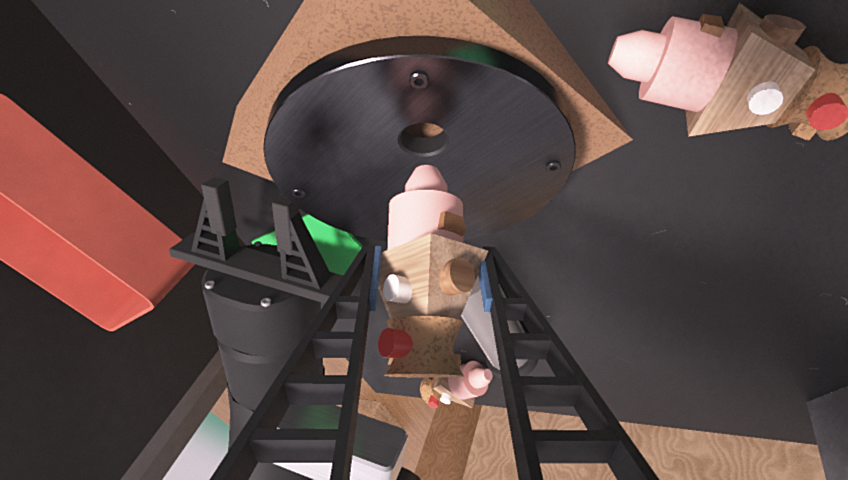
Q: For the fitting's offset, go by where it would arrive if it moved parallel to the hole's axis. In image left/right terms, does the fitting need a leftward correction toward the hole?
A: Yes
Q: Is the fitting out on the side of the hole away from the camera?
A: Yes
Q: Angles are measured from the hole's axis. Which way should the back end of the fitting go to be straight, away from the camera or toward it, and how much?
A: Toward the camera, 7.1 degrees.
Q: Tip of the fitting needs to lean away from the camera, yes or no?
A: Yes
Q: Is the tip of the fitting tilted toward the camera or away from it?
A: toward
